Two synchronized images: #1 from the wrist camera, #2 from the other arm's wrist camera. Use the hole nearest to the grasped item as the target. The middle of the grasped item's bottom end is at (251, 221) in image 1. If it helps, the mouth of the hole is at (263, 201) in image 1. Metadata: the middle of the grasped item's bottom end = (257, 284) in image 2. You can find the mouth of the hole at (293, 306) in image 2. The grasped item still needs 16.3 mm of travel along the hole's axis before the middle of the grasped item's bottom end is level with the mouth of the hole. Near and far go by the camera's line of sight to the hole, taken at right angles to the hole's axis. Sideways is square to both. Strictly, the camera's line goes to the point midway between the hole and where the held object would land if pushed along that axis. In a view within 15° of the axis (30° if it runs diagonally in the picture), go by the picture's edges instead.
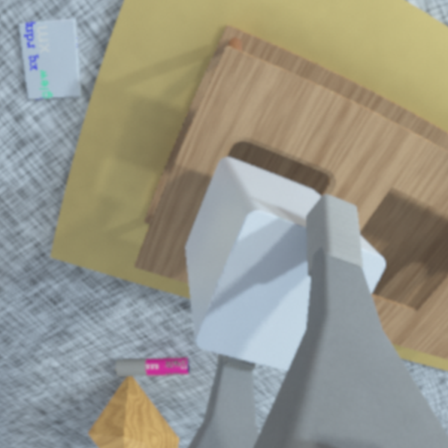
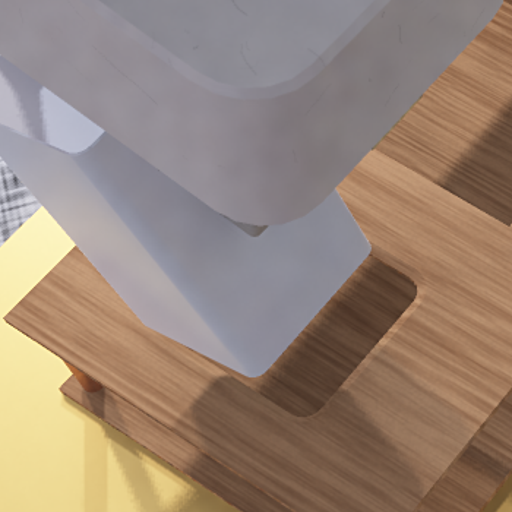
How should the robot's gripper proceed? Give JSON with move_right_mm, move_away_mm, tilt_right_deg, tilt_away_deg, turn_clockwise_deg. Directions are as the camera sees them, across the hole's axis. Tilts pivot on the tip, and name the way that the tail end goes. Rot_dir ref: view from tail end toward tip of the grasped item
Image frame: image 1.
{"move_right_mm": 4.9, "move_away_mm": 2.7, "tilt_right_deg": -8, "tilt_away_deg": 16, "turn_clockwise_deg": 0}
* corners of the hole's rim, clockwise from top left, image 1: (236, 138), (334, 178), (286, 254), (195, 224)
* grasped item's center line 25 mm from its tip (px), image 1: (264, 248)
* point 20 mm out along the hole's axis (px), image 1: (267, 233)
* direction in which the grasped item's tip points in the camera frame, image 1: [-0.19, -0.45, 0.87]
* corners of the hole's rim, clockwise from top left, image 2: (281, 198), (425, 284), (306, 422), (159, 328)
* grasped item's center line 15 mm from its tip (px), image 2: (219, 234)
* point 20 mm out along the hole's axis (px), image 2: (271, 254)
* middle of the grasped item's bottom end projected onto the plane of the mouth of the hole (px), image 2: (276, 326)
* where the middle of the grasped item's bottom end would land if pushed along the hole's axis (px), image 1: (249, 196)
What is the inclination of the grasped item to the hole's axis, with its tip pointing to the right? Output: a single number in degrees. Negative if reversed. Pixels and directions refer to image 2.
+9
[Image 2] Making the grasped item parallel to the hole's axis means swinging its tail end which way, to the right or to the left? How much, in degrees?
9° right
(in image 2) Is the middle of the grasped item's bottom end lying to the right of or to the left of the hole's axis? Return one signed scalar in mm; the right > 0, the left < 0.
-4.8
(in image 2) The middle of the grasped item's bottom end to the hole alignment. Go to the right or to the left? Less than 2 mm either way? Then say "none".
right
